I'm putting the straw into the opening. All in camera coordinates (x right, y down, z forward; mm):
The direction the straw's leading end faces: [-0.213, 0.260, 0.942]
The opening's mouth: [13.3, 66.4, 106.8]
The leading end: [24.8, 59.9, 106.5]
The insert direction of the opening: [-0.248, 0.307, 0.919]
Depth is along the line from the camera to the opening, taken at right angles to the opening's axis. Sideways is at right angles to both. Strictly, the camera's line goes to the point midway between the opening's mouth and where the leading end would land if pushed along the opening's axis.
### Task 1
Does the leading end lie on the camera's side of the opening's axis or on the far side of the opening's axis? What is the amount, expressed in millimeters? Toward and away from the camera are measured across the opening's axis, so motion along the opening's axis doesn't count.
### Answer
Far side, 6.4 mm
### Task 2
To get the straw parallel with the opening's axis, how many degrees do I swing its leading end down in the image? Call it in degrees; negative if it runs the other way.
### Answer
4
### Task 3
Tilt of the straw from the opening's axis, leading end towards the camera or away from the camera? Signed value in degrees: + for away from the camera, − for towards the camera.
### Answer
0
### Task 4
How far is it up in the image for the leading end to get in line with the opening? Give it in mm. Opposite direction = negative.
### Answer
-10.3
